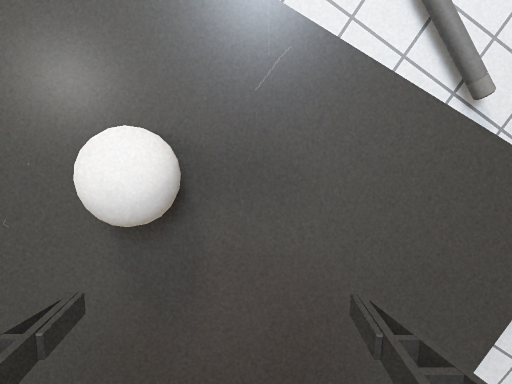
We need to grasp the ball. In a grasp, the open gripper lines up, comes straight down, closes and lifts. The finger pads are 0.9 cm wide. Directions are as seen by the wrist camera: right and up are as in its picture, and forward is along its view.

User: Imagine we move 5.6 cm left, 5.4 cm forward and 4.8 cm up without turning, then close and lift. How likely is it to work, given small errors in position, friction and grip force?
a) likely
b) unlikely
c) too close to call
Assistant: c
